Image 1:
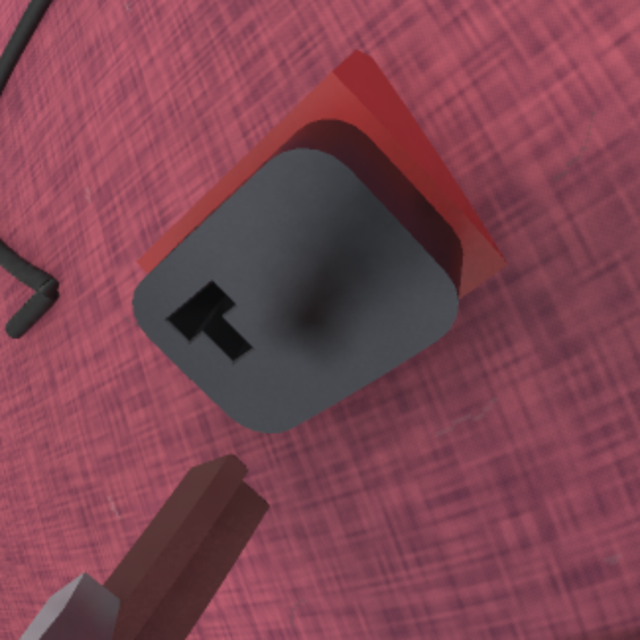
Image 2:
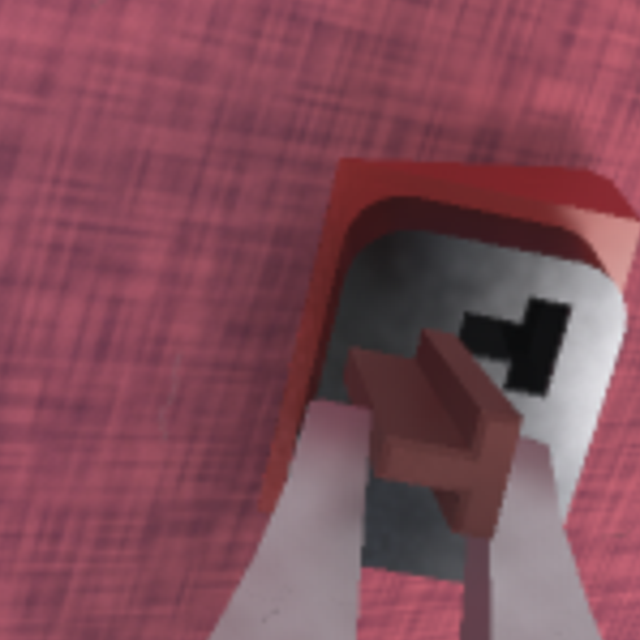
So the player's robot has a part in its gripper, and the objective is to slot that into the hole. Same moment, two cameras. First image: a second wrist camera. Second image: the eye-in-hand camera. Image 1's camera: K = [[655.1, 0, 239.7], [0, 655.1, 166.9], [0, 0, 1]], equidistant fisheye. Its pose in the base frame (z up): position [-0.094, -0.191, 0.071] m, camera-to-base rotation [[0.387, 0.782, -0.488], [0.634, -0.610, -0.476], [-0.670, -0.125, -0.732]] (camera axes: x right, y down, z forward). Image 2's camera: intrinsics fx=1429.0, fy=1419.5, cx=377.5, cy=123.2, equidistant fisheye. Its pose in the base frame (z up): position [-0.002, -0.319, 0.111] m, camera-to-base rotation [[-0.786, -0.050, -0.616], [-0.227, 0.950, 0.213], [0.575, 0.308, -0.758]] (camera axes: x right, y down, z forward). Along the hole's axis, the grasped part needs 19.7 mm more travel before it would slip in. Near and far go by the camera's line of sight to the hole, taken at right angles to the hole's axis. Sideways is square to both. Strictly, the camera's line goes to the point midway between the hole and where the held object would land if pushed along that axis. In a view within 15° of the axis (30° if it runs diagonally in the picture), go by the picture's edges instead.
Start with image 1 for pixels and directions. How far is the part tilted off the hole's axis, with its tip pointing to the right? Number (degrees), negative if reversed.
4.1
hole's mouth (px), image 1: (215,329)
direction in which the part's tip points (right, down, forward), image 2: [-0.09, -0.03, 1.00]
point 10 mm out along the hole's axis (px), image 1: (190,364)
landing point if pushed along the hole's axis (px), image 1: (279,400)
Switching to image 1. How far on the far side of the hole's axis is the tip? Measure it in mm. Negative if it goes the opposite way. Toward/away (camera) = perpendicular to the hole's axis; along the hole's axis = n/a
6.7
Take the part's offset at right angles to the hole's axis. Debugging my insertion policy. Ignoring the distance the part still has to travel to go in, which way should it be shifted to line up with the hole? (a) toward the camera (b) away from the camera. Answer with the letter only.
a
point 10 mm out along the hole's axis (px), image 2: (520,374)
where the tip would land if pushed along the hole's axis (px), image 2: (385,308)
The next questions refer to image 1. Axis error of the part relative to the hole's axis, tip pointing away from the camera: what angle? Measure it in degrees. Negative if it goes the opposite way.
-11.3
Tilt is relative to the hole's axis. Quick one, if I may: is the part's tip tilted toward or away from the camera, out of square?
Toward
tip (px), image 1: (238,481)
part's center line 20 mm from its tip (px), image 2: (415,410)
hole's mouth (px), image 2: (509,342)
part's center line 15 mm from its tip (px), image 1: (185,561)
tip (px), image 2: (394,370)
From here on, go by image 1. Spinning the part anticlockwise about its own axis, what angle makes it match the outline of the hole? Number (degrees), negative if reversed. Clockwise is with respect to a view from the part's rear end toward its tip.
0.0
